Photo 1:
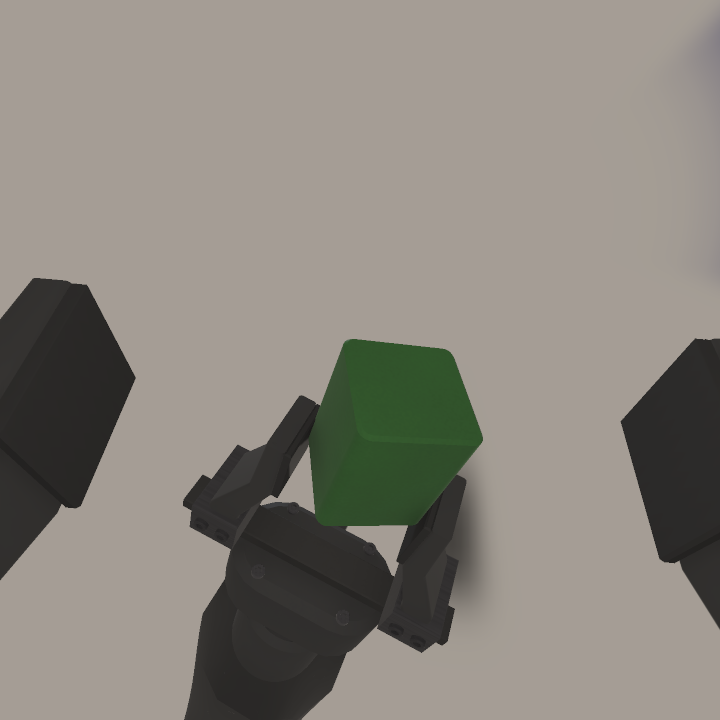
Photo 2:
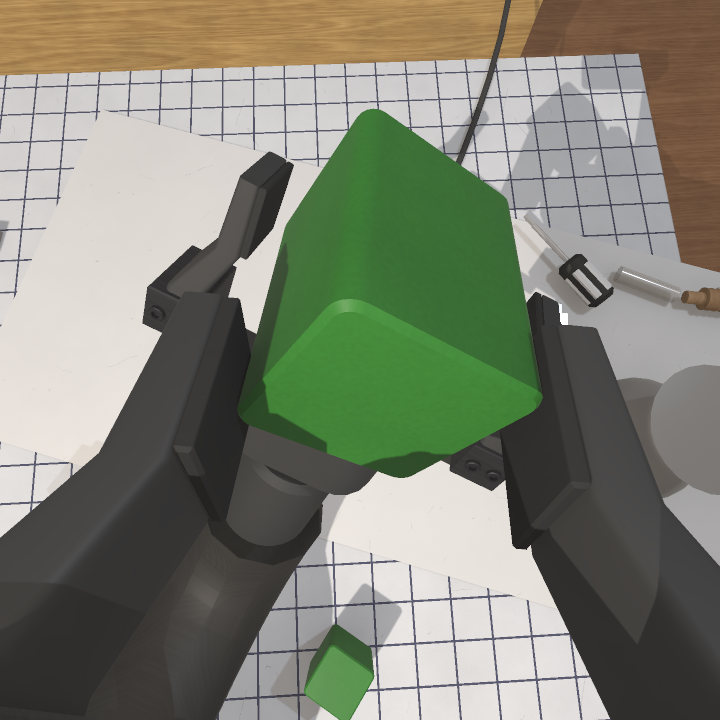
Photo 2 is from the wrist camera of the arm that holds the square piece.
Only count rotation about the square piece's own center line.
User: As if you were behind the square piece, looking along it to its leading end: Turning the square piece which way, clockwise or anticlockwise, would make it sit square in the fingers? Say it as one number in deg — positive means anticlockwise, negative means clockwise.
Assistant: 30

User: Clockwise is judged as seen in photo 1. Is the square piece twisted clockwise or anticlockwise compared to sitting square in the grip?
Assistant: anticlockwise

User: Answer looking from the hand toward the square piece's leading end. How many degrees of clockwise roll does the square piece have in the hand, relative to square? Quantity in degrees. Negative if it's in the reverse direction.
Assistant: 30

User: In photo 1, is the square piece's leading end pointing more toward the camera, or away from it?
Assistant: toward
